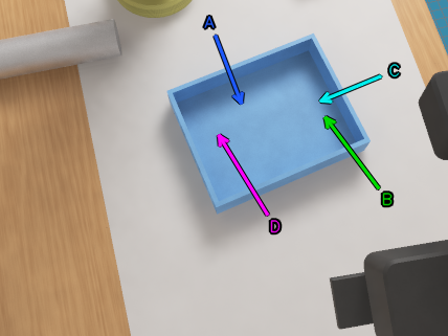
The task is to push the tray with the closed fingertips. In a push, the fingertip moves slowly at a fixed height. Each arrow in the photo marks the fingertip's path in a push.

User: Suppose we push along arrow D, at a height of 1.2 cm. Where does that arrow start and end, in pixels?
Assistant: From [267, 214] to [219, 136]

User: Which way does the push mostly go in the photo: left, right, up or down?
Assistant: up

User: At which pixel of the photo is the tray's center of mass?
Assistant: [266, 123]

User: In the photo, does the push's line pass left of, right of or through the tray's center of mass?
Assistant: Left of it

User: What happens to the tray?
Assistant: It slides, and turns clockwise by about 35° (seen from above).
